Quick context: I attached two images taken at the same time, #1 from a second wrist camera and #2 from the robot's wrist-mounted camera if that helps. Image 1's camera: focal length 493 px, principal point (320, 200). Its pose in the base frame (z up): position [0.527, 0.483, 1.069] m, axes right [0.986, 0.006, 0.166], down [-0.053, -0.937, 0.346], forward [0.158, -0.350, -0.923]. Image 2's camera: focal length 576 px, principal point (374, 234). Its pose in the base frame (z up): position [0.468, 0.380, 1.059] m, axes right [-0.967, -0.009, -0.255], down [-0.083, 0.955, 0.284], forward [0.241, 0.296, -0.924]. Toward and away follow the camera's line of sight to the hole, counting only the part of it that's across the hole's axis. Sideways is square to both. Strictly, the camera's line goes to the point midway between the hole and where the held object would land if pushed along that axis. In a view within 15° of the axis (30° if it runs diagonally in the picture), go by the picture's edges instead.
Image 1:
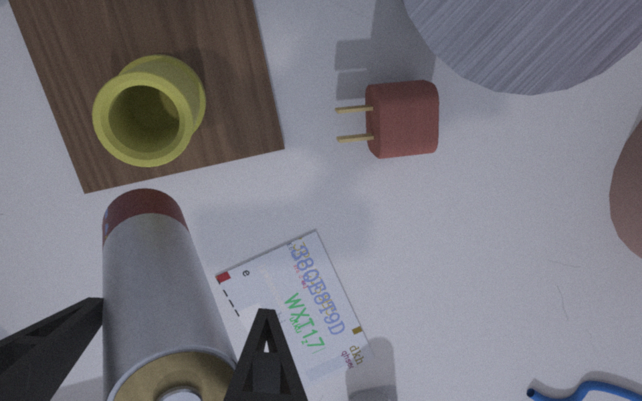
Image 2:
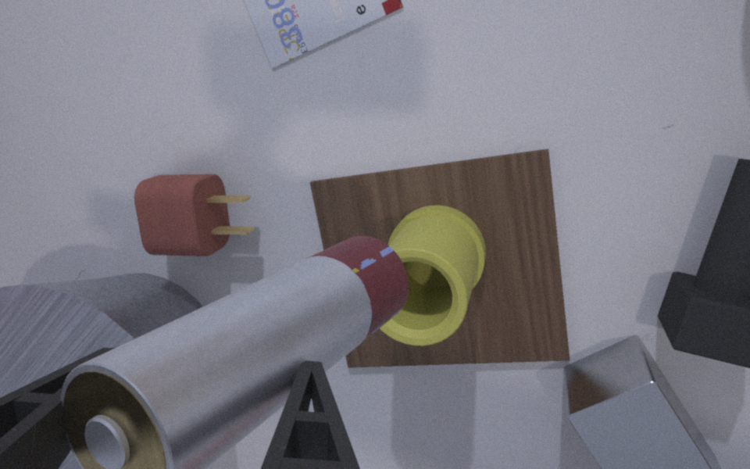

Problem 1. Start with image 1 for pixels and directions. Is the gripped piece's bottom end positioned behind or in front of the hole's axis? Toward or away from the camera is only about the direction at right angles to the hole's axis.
behind
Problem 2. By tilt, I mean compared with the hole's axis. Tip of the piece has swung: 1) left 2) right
1
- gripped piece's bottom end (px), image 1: (144, 223)
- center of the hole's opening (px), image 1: (143, 120)
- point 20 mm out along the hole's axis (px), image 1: (132, 134)
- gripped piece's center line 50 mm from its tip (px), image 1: (163, 328)
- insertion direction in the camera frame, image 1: [-0.17, -0.35, 0.92]
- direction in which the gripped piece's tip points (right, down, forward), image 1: [-0.38, -0.35, 0.85]
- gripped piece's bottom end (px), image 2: (368, 279)
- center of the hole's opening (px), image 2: (414, 298)
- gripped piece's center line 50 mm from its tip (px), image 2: (219, 372)
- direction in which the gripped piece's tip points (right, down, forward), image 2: [0.46, -0.23, 0.86]
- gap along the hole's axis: 38.8 mm
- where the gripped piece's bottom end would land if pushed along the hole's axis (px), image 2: (403, 232)
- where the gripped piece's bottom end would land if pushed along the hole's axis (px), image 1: (162, 180)
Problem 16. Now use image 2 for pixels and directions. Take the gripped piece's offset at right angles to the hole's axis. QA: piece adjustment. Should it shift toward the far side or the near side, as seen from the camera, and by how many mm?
Far side, 16.7 mm
